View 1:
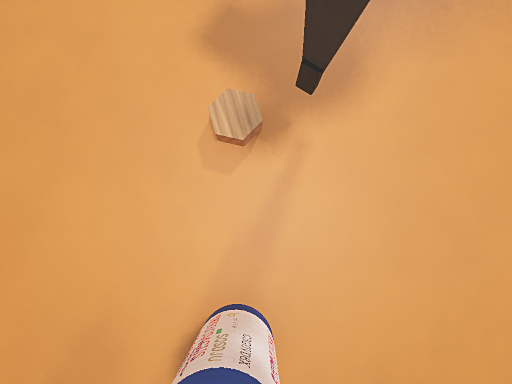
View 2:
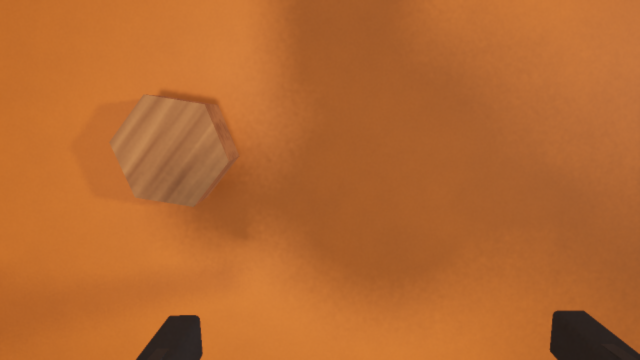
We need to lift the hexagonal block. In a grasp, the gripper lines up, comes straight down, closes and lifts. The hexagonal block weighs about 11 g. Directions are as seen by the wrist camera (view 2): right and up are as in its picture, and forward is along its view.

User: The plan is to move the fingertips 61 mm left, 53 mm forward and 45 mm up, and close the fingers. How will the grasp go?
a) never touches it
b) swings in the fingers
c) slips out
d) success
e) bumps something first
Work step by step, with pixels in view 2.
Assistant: Open fingertips: [78, 157] and [298, 152]
Their height above the table: 7 mm
Way in: clear.
The fingers overlap it by 10 mm from their tips.
Width at the pads: 39 mm
Once gripped, the pads press on it about 10° from head-on.
Weight: about 11 g
Center of mass: [178, 149], 3 mm horizontally from the middle of where it's gripped
The pads can hold that.
Answer: d

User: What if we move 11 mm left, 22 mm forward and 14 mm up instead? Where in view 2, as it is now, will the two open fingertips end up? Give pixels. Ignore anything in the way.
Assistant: [186, 256] and [467, 252]

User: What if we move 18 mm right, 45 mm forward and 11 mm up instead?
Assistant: [291, 254] and [526, 251]

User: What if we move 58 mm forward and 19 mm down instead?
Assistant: [246, 327] and [462, 325]
